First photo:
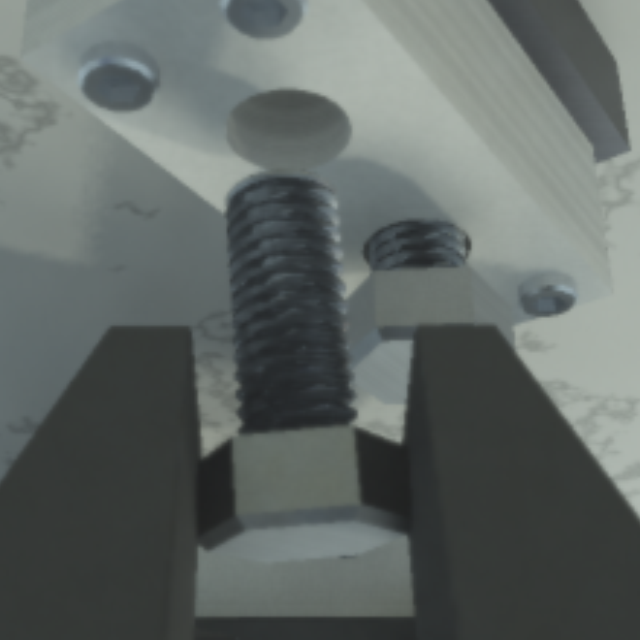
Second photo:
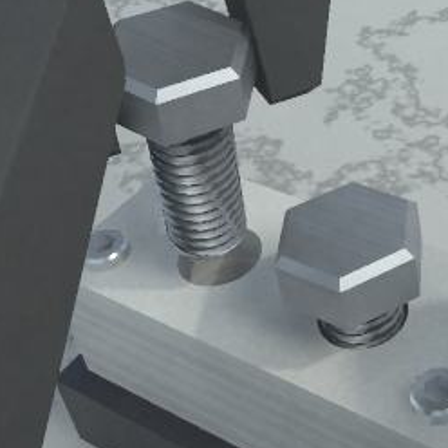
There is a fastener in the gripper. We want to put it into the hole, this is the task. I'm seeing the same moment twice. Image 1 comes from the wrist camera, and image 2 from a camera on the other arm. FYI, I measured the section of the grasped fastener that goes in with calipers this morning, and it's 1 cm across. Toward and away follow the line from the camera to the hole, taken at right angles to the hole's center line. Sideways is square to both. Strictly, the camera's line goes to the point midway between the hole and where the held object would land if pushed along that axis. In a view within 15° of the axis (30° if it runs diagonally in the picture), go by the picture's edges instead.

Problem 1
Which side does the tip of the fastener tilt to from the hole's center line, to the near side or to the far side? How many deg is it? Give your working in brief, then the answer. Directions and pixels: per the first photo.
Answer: If it were straight, the fastener would be seen about 54° from end-on
It's seen about 62° from end-on
Its tail end leans 62 - 54 = 8° to the far side, so its tip points to the near side
Answer: near side, 8°
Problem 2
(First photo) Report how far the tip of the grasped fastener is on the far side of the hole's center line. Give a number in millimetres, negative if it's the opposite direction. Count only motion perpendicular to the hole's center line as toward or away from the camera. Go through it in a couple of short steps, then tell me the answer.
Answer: The first photo: tip at (280, 195), hole at (288, 132)
The second photo: tip at (208, 231), hole at (219, 254)
Let g be the gap along the axis, d the offset away from the first photo's camera, and s the offset to the right in the first photo
s ≈ -0.7 mm
In the first photo it looks 5.3 mm out along the axis: 0.78 g + 0.63 d = 5.3
In the second photo it looks 3.2 mm out along the axis: 0.75 g - 0.66 d + 0.04 s = 3.2
Solving: g = 5.6 mm, d = 1.5 mm
Answer: 1.5
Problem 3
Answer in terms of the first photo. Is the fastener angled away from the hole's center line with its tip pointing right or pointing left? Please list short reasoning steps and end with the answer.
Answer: Tip at (280, 195)
30 mm back along its center line: (306, 537)
If it were straight, that would be at (282, 524)
The difference has a component of 23.8 px right
At about 12.98 px/mm, that's 23.8 / 12.98 = 1.8 mm
Its tail end leans asin(1.8 / 30) = 3° that way, so its tip points left
Answer: left
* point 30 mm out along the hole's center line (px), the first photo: (291, 448)
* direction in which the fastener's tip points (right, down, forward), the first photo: [-0.08, -0.95, 0.29]
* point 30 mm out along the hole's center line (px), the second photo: (165, 66)
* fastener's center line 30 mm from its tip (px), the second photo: (174, 46)
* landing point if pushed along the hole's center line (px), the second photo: (217, 263)
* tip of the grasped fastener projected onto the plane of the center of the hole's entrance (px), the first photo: (280, 142)
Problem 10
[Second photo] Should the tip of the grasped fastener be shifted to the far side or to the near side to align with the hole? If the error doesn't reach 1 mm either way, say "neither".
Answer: far side
